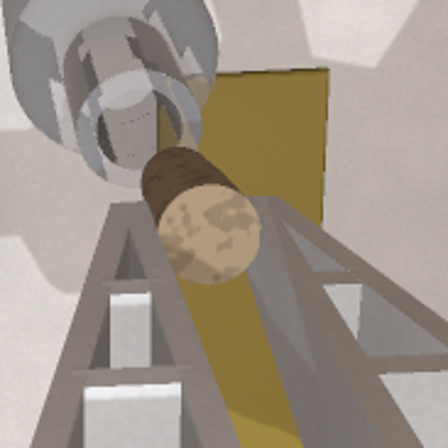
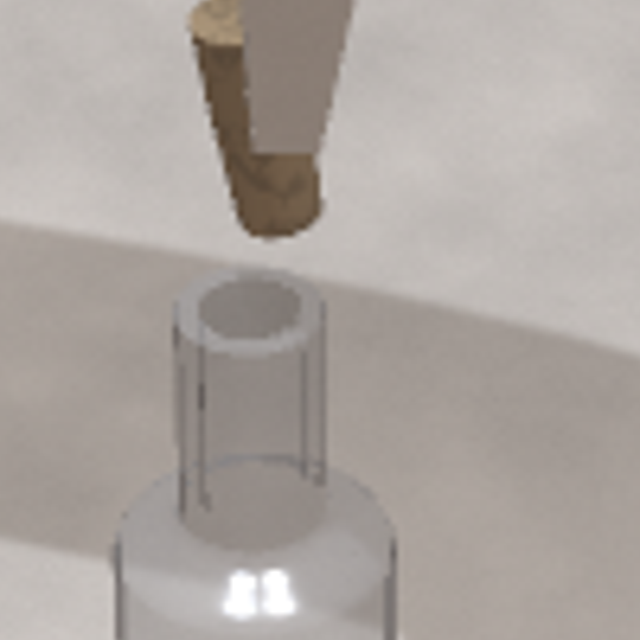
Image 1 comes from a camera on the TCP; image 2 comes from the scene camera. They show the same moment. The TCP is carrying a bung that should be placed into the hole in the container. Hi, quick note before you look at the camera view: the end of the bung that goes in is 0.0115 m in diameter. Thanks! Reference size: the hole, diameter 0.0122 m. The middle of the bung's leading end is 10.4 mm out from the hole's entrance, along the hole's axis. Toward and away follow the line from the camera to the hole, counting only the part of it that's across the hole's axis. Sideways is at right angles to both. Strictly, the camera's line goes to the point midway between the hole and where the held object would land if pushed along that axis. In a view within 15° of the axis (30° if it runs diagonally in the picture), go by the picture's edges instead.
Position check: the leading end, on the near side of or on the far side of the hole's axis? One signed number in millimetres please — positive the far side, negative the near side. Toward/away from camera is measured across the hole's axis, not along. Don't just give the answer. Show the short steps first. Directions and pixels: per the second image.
The second image: leading end at [280, 213], hole at [249, 309]
The first image: leading end at [177, 182], hole at [139, 130]
Let g be the gap along the axis, d the offset away from the second image's camera, and s the offset to the right in the second image
s ≈ 3.8 mm
In the second image it looks 10.9 mm out along the axis: 0.81 g + 0.58 d = 10.9
In the first image it looks 2.4 mm across the axis (right is positive): 0.92 d - 0.38 s = 2.4
Solving: g = 10.5 mm, d = 4.2 mm
Final answer: +4.2
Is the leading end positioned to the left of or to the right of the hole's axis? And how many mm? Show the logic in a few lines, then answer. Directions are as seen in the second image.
Leading end at [280, 213], hole at [249, 309]
Gap along the axis ≈ 10.4 mm
Pushed straight in, it lands at [281, 287]
Its miss has a component of 32.2 px right
Scale that way ≈ 8.59 px/mm
Offset = 32.2 / 8.59 = 3.7 mm
Final answer: 3.7 mm right
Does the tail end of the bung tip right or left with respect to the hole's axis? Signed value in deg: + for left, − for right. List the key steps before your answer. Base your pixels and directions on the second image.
Leading end at [280, 213]
10 mm back along its center line: [266, 142]
If it were straight, that would be at [279, 140]
The difference has a component of 12.6 px left
At about 8.75 px/mm, that's 12.6 / 8.75 = 1.4 mm
Its tail end leans asin(1.4 / 10) = 8° that way, so its leading end points right
Final answer: +8
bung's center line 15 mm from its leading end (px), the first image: [193, 209]
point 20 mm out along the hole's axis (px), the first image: [157, 181]
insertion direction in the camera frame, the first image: [-0.01, -0.38, 0.92]
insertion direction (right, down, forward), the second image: [0.00, 0.89, 0.46]
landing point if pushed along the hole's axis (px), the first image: [166, 155]
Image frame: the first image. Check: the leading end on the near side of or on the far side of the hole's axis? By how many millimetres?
5.1 mm to the far side
